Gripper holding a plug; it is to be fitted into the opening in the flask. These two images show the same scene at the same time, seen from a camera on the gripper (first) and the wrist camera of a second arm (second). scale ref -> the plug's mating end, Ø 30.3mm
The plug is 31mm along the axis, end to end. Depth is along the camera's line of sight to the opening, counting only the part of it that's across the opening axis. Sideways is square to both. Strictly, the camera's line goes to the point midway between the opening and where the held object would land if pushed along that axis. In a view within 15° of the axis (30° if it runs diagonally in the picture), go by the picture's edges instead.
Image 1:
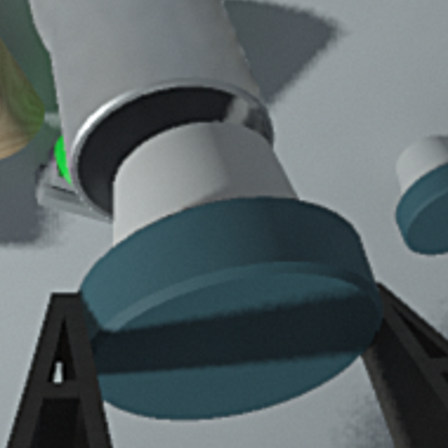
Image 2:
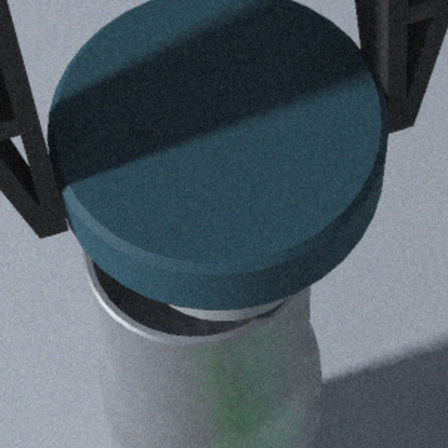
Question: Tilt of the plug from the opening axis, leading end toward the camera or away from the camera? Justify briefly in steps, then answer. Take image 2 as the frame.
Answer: Leading end at (225, 235)
30 mm back along its center line: (217, 121)
If it were straight, that would be at (216, 114)
The difference has a component of 6.8 px toward the camera
At about 6.57 px/mm, that's 6.8 / 6.57 = 1.0 mm
Its rear end leans asin(1.0 / 30) = 2° that way, so its leading end points away from the camera
Final answer: away

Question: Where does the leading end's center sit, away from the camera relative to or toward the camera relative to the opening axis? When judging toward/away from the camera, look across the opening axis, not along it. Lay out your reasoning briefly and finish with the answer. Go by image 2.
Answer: Image 2: leading end at (225, 235), opening at (196, 239)
Image 1: leading end at (196, 181), opening at (173, 160)
Let g be the gap along the axis, d the offset away from image 2's camera, and s the offset to the right in image 2
s ≈ 4.1 mm
In image 2 it looks 0.1 mm out along the axis: 0.5 g + 0.87 d - 0.02 s = 0.1
In image 1 it looks 4.1 mm out along the axis: 0.74 g - 0.55 d + 0.38 s = 4.1
Solving: g = 2.5 mm, d = -1.2 mm
Final answer: toward

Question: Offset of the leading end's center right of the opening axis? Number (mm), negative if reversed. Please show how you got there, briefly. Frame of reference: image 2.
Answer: Leading end at (225, 235), opening at (196, 239)
Gap along the axis ≈ 2.5 mm
Pushed straight in, it lands at (225, 244)
Its miss has a component of 28.4 px right
Scale that way ≈ 6.95 px/mm
Offset = 28.4 / 6.95 = 4.1 mm
Final answer: 4.1
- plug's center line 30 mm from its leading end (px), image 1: (234, 349)
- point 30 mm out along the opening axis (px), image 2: (184, 120)
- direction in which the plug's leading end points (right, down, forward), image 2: [0.02, 0.59, 0.81]
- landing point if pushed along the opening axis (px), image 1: (193, 169)
